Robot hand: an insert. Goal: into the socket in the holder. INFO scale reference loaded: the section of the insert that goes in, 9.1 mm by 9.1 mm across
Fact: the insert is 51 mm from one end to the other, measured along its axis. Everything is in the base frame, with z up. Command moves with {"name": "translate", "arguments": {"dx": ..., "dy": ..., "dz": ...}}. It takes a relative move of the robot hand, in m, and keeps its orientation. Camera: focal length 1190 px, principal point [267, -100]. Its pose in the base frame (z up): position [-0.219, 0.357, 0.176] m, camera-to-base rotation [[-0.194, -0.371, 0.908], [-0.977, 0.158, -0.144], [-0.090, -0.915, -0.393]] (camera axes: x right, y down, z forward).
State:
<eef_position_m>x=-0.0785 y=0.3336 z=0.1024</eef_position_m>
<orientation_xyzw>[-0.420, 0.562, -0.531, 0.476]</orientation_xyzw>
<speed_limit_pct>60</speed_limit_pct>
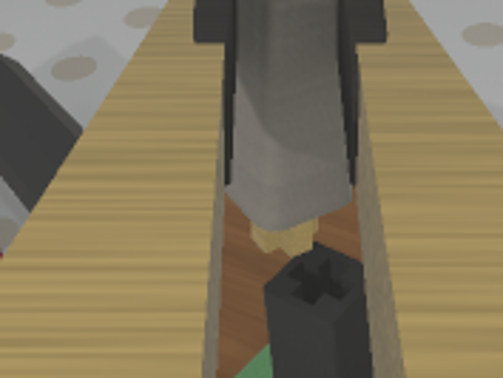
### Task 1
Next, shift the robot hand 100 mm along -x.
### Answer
{"name": "translate", "arguments": {"dx": -0.1000, "dy": 0.0000, "dz": 0.0000}}

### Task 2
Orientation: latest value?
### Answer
[-0.420, 0.562, -0.531, 0.476]
